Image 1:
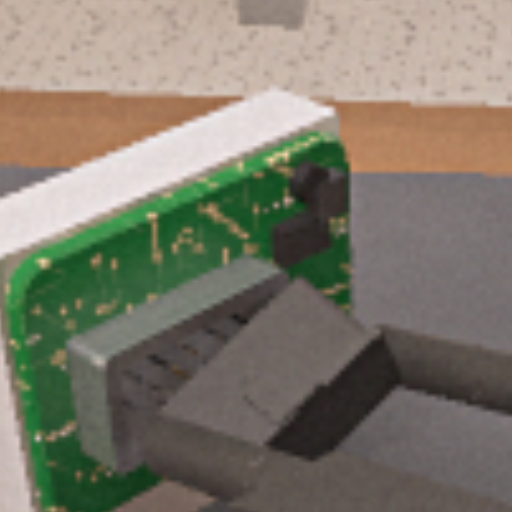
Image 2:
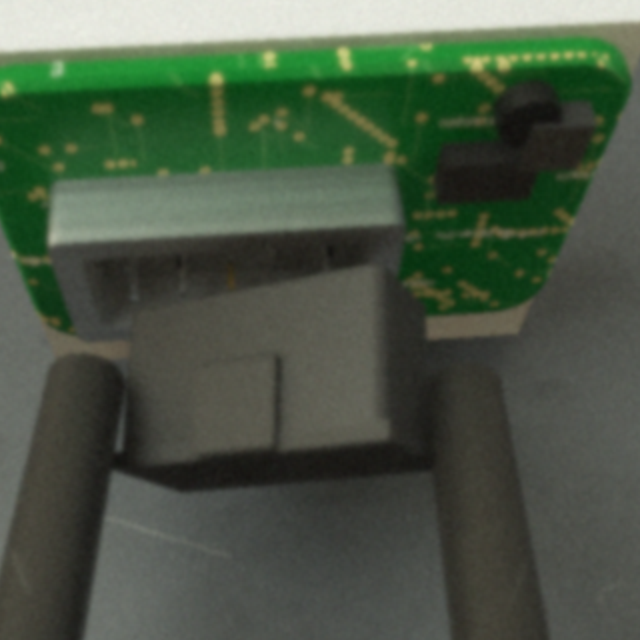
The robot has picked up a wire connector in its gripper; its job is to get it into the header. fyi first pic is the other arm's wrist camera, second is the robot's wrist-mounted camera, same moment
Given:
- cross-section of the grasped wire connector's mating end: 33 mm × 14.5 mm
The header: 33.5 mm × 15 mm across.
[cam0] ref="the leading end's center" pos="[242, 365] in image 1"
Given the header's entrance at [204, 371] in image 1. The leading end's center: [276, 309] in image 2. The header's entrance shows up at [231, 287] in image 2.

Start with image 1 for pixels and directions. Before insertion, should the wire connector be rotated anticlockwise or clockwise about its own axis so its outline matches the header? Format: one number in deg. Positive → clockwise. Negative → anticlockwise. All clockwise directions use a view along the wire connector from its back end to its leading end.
+29
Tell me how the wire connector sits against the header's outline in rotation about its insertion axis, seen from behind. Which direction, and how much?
Counterclockwise, 29 degrees
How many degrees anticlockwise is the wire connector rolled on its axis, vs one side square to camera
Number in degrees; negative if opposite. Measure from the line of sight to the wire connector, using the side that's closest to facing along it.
-10
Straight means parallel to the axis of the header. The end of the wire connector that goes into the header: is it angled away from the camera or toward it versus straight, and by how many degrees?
Toward the camera, 3°
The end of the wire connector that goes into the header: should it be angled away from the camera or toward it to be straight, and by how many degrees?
Away from the camera, 3°
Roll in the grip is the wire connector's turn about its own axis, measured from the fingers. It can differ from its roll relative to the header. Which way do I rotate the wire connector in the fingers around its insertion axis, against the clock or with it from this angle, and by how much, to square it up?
With the clock, 29°
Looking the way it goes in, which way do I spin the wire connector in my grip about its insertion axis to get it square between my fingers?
Clockwise
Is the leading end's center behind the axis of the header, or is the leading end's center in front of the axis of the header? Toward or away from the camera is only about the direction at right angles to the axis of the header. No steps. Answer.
behind
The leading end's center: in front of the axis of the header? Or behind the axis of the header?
behind
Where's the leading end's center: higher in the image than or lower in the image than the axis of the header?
higher
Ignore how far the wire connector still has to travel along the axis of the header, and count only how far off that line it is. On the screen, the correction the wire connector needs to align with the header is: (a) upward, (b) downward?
(b) downward
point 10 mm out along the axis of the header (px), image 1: [246, 392]
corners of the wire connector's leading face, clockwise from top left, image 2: [127, 311], [381, 260], [429, 308], [194, 348]
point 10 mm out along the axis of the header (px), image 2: [235, 360]
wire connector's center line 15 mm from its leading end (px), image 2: [273, 431]
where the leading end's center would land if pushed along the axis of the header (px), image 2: [274, 284]
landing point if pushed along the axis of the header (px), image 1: [227, 358]
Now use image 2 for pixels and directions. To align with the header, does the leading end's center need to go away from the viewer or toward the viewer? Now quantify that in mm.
0.0 mm
